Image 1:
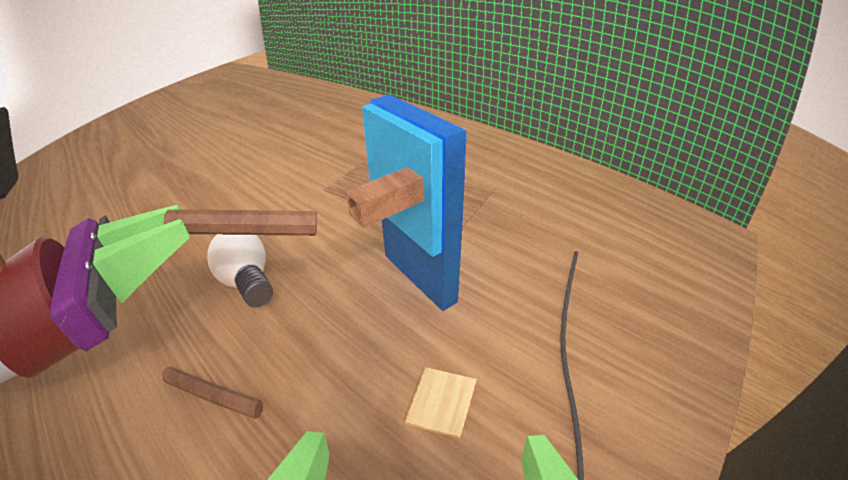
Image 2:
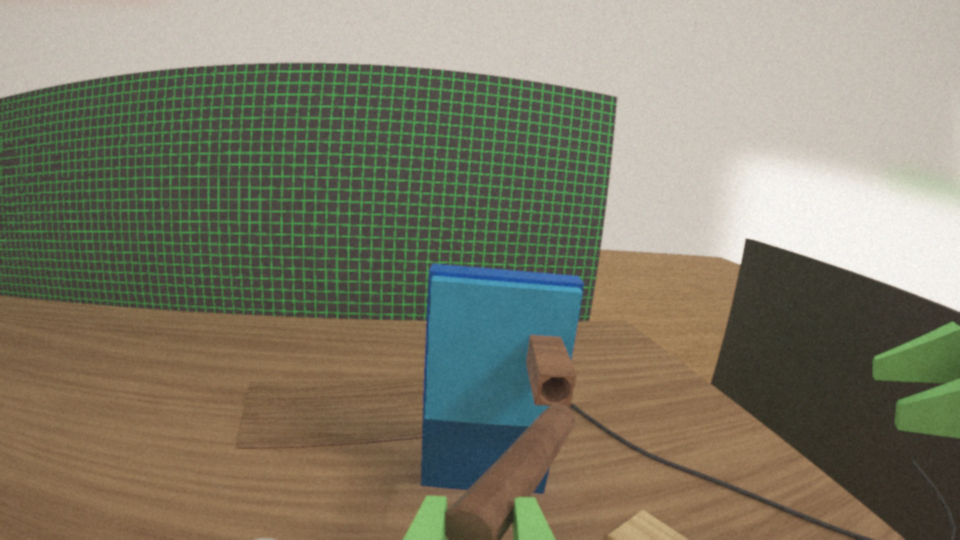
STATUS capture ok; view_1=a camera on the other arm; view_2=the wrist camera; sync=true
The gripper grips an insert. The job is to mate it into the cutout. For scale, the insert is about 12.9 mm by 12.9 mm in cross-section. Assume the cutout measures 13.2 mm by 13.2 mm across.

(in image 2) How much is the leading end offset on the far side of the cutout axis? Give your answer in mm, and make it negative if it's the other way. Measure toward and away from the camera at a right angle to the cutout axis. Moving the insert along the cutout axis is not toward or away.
-1

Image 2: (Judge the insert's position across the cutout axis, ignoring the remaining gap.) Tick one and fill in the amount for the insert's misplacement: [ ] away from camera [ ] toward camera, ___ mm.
Toward camera, 1 mm

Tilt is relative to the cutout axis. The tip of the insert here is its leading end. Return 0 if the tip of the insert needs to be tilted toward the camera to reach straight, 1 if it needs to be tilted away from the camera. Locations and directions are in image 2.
0

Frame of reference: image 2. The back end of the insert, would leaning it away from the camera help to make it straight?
Yes

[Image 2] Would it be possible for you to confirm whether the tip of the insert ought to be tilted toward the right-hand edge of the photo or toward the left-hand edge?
It ought to be tilted toward the left-hand edge.

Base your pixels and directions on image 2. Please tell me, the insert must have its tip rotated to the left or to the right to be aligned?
To the left.
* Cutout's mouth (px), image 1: [354, 209]
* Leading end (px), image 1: [316, 223]
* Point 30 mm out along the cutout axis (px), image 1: [307, 230]
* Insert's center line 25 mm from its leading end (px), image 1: [272, 222]
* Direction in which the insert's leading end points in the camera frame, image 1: [0.95, 0.01, 0.30]
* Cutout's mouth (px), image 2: [555, 390]
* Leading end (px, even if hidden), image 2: [558, 418]
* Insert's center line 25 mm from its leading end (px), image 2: [543, 440]
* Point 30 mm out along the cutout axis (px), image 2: [566, 428]
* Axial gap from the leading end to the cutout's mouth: 23 mm
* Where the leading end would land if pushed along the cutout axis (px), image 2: [550, 390]
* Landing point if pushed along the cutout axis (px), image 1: [352, 208]
